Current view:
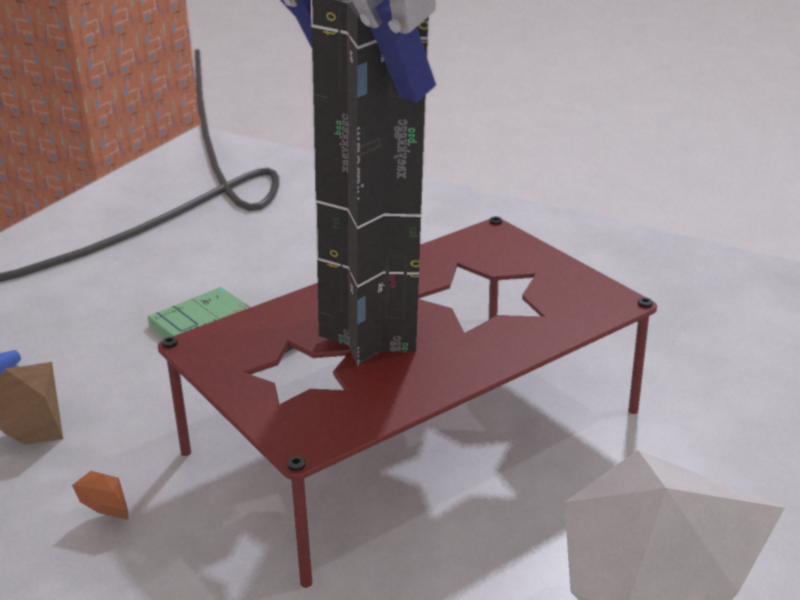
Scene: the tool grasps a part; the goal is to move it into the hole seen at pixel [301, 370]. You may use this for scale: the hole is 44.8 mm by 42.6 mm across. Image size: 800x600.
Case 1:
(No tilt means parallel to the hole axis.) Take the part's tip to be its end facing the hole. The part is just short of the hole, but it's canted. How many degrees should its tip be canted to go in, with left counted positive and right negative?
-2°
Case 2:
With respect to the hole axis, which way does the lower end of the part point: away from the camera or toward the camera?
away
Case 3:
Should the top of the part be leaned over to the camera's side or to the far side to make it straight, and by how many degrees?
To the far side, 3 degrees.
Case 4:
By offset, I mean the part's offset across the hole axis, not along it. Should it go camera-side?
Yes.
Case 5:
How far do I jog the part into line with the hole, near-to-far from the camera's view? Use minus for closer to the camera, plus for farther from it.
-21.8 mm
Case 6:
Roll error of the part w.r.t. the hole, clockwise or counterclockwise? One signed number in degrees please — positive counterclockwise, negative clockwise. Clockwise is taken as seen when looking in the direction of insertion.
+4
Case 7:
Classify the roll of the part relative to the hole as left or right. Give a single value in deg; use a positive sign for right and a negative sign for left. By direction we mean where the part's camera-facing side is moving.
+4
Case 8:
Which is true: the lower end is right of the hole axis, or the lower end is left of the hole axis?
right
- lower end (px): (371, 334)
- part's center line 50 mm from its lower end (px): (372, 236)
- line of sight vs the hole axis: 56°
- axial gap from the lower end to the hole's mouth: 1.6 mm
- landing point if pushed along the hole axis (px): (371, 337)
